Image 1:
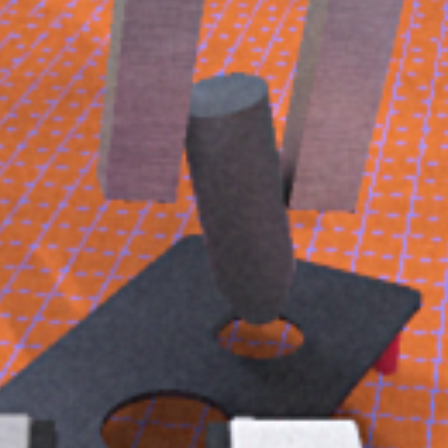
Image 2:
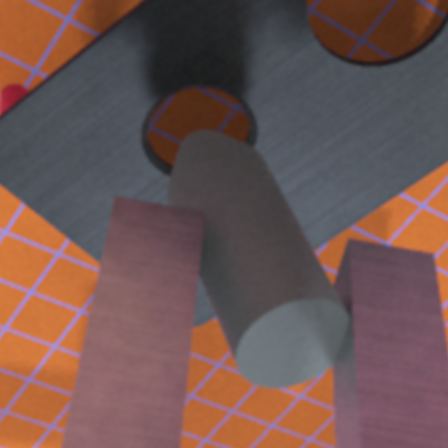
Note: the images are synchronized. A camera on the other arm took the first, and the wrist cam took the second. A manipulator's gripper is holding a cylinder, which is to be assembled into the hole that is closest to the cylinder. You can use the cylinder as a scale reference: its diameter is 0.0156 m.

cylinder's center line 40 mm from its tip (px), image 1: x=224, y=113
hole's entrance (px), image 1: x=260, y=331
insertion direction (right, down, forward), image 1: [0.01, 0.78, 0.62]
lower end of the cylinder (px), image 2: x=201, y=148
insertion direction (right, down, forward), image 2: [-0.14, -0.66, 0.74]
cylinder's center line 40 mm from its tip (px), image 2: x=286, y=326
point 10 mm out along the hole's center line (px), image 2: x=205, y=172
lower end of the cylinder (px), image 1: x=261, y=314
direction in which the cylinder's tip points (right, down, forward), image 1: [0.18, 0.74, 0.65]
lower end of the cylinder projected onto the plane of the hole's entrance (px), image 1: x=261, y=331
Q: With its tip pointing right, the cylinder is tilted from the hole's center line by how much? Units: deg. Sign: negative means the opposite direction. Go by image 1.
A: 10
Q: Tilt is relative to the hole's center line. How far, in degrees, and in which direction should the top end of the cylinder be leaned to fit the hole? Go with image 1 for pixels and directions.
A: 10° to the right
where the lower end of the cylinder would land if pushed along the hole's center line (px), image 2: x=199, y=135
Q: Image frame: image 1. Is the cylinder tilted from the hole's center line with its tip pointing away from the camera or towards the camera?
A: away
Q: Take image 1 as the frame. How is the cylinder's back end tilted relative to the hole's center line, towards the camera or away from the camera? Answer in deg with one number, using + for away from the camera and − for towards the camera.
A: -3
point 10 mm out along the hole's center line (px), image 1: x=261, y=284
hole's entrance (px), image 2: x=199, y=135
